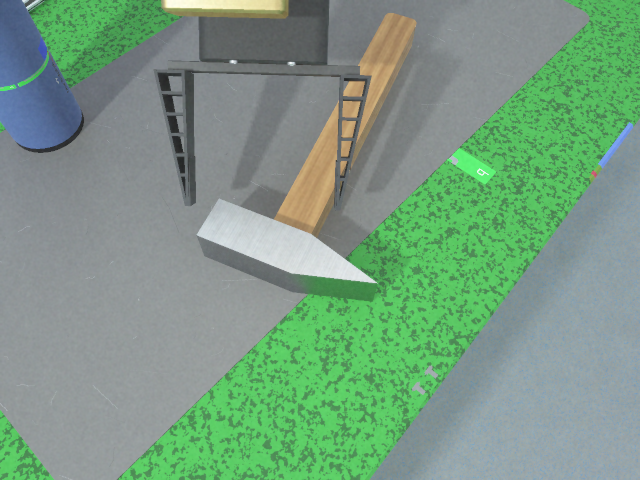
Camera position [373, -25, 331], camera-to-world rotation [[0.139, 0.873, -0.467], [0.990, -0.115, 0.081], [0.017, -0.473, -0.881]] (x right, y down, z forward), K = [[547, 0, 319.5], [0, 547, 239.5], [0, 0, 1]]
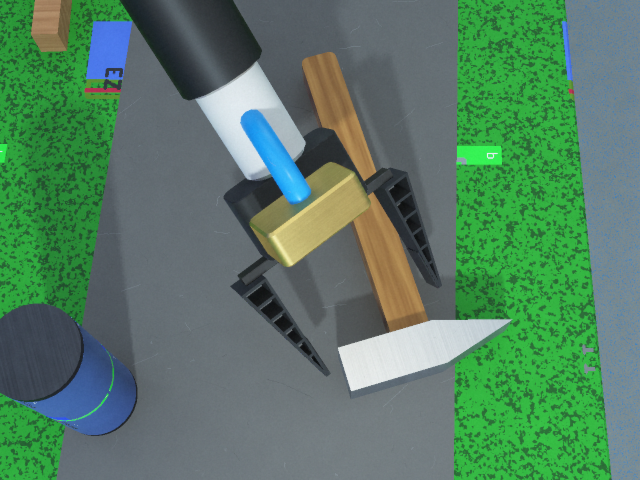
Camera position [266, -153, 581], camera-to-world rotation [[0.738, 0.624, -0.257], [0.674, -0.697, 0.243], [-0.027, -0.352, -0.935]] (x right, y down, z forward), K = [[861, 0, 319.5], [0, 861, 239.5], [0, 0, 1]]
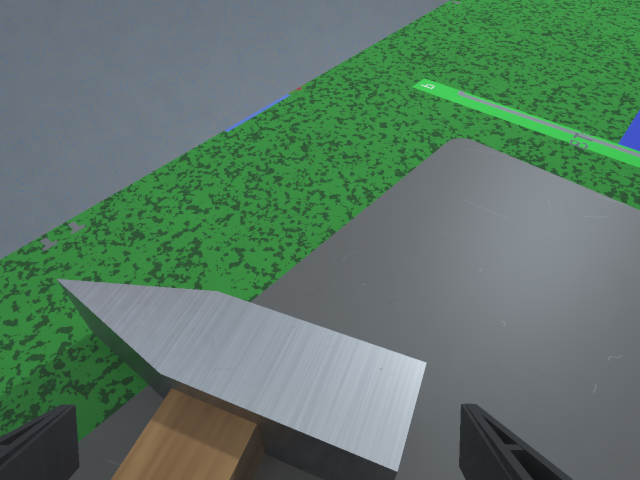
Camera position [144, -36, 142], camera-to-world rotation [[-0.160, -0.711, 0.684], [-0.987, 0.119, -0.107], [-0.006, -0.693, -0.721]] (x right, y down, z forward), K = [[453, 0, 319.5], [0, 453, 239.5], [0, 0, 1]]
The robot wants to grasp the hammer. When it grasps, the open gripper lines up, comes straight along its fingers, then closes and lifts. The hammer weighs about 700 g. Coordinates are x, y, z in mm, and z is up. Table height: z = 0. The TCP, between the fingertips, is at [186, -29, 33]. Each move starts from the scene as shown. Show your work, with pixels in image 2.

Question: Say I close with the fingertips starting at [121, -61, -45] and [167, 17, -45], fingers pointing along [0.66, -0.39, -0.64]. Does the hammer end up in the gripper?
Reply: Open fingertips: [283, 327] and [397, 292]
Their height above the table: -45 mm
Way in: a finger hits the hammer at [365, 148].
Answer: No

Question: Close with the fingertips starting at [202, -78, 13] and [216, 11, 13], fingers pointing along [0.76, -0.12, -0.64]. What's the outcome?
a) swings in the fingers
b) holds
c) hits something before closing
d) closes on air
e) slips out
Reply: Open fingertips: [348, 402] and [451, 319]
Their height above the table: 13 mm
Way in: clear.
The fingers overlap it by 31 mm from their tips.
Width at the pads: 82 mm
Once gripped, the pads press on it about 20° from head-on.
Weight: about 700 g
Center of mass: [404, 334]
The pads can hold that.
Answer: b
